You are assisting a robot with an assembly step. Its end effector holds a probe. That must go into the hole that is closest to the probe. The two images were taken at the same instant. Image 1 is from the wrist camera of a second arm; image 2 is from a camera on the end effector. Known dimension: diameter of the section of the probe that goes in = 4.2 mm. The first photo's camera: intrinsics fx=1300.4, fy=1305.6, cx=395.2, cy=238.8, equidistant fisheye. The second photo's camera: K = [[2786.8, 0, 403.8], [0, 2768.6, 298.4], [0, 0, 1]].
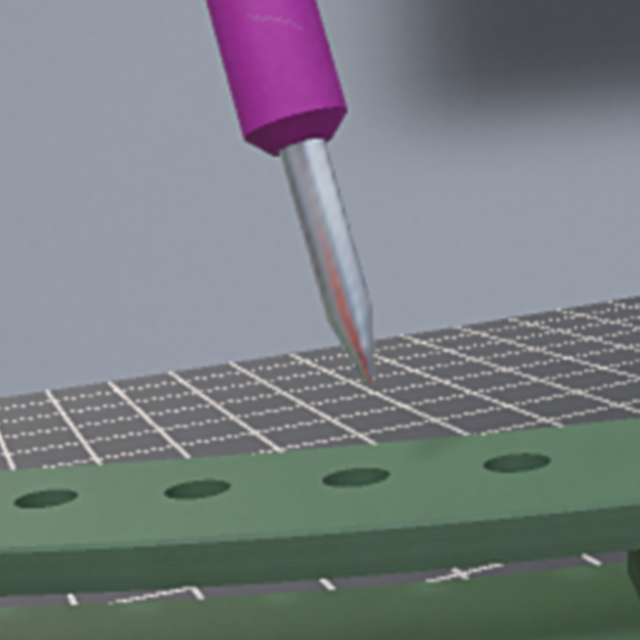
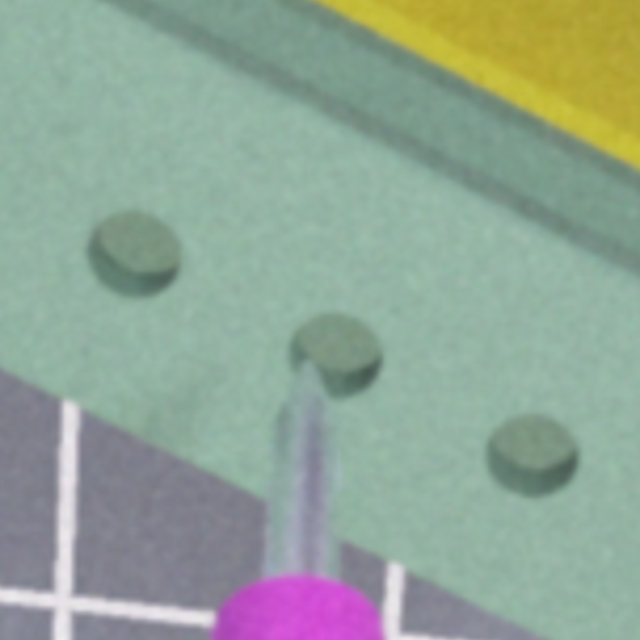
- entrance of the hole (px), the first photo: [356, 477]
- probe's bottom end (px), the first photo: [370, 384]
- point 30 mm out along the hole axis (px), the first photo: [323, 146]
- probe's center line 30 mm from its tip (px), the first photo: [277, 60]
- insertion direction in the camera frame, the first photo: [0.09, 0.99, 0.10]
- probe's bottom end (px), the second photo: [308, 363]
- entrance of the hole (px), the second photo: [335, 356]
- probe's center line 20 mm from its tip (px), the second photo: [300, 589]
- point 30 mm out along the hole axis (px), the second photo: [276, 582]
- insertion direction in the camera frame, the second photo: [0.09, -0.40, 0.91]
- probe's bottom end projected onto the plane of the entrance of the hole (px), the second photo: [325, 304]
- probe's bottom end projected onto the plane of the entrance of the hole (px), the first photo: [380, 484]
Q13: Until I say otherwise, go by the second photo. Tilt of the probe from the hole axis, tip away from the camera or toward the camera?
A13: toward
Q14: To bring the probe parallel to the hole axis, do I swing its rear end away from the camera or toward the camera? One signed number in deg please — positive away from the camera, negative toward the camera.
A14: -13
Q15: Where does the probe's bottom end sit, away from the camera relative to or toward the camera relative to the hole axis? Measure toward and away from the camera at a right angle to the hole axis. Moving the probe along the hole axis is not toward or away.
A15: toward
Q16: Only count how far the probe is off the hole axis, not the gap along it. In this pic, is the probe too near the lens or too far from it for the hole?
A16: Too near
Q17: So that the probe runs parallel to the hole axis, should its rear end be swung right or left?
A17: left
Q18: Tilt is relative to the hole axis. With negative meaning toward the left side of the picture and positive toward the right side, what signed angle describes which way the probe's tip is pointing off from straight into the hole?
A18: -8°
